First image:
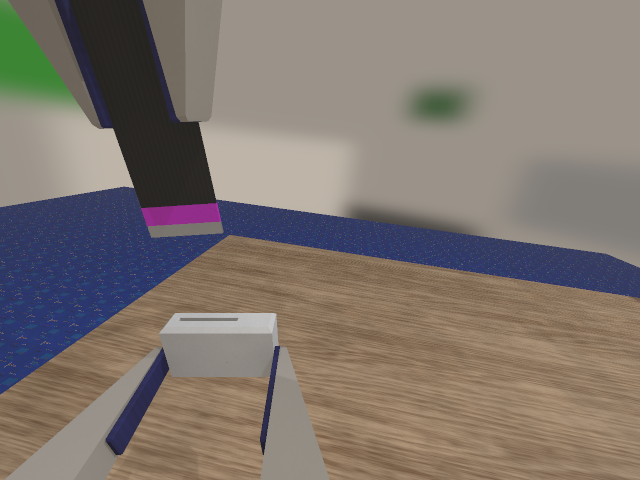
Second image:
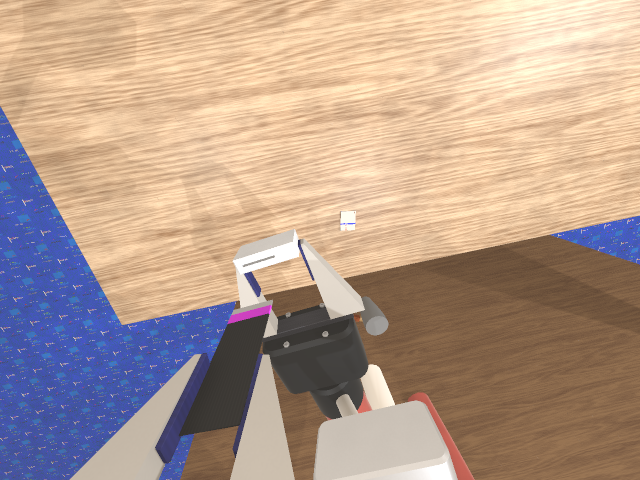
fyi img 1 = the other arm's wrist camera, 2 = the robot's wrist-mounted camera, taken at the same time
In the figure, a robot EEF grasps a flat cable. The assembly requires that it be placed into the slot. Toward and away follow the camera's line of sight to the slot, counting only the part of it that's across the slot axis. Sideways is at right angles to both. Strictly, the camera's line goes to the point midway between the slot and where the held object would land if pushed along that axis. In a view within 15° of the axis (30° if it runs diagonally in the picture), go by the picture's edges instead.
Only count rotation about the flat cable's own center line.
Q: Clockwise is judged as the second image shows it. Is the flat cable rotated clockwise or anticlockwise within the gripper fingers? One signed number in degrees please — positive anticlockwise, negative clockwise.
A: 18
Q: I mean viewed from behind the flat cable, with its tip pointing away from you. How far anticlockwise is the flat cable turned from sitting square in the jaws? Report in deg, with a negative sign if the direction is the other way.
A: 18
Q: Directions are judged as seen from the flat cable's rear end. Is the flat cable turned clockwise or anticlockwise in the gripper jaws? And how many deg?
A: Anticlockwise, 18°
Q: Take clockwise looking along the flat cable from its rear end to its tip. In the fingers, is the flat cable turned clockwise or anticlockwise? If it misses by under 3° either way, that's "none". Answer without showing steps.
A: Anticlockwise
